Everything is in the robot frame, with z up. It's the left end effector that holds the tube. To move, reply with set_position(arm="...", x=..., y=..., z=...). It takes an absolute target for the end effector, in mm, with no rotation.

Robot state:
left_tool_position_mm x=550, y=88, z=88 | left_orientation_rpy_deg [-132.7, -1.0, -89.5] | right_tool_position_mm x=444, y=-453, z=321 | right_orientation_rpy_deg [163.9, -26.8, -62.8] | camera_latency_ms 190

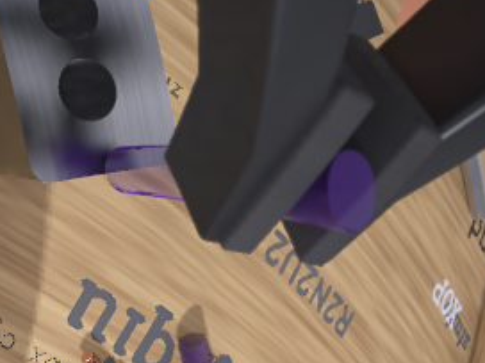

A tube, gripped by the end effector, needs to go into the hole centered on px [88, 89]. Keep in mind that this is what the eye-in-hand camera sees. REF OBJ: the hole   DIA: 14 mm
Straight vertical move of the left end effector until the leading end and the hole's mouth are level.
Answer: set_position(arm="left", x=550, y=88, z=87)
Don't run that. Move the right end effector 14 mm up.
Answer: set_position(arm="right", x=444, y=-453, z=335)
